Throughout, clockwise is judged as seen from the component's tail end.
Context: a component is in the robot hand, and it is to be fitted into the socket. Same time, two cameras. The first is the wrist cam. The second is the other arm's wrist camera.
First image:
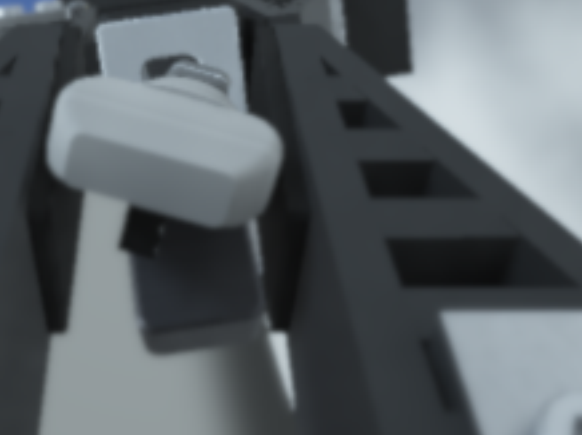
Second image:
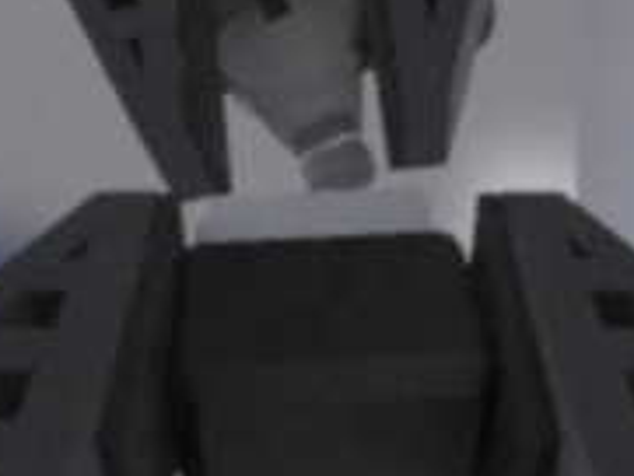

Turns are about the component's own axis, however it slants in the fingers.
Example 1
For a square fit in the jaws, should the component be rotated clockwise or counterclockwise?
counterclockwise

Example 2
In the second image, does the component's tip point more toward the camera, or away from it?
toward

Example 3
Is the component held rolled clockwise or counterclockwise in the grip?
clockwise
